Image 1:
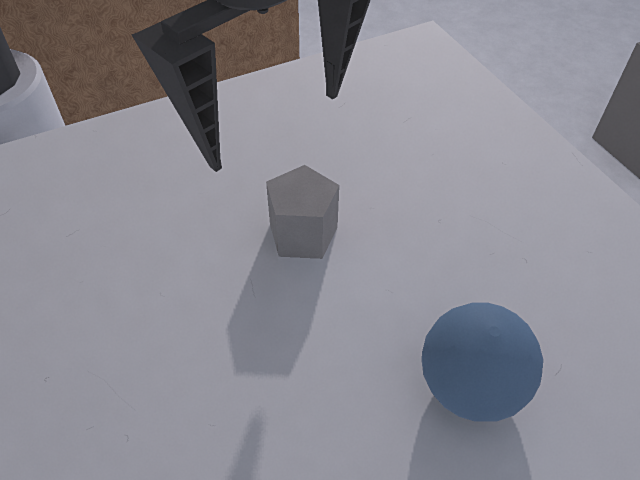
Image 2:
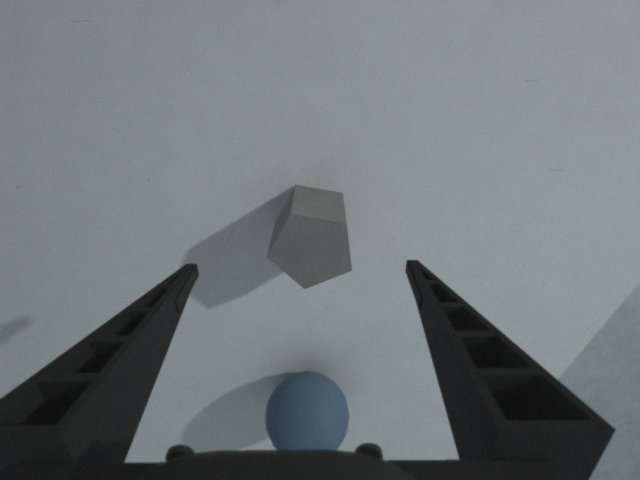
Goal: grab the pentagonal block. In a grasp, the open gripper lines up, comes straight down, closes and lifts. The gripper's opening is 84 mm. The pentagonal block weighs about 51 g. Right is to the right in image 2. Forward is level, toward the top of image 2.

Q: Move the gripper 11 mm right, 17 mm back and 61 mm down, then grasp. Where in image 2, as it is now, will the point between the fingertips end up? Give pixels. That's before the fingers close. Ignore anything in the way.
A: (326, 235)

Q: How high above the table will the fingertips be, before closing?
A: 21 mm

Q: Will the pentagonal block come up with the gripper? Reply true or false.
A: true
